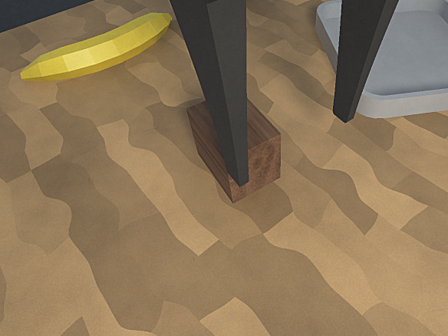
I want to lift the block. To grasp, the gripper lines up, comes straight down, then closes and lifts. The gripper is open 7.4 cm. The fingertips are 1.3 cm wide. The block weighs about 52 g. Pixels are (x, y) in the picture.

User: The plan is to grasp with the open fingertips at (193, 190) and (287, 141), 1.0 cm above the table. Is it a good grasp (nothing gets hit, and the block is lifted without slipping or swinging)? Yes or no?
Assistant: Yes
